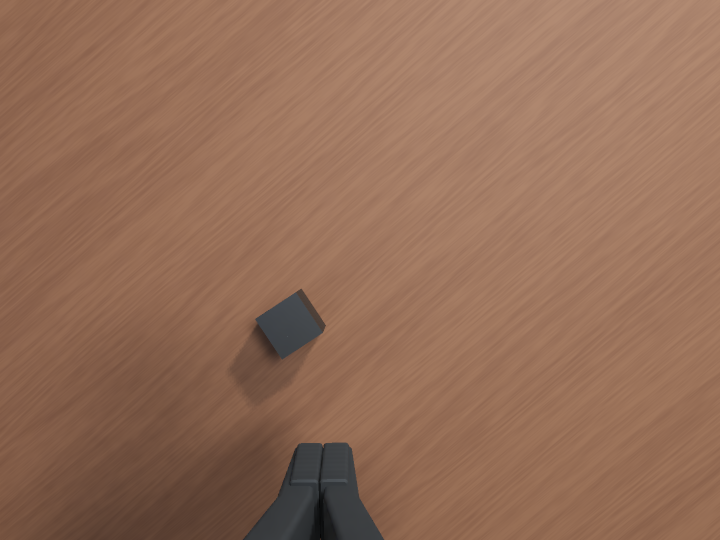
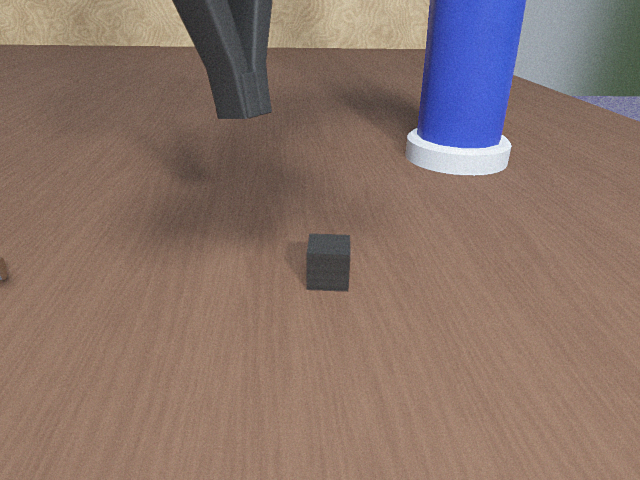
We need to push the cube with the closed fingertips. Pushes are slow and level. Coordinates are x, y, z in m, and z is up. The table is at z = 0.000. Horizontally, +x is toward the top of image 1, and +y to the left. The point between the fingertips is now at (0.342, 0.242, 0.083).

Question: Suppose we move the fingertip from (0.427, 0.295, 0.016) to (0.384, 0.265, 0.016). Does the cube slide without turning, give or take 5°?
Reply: Yes.
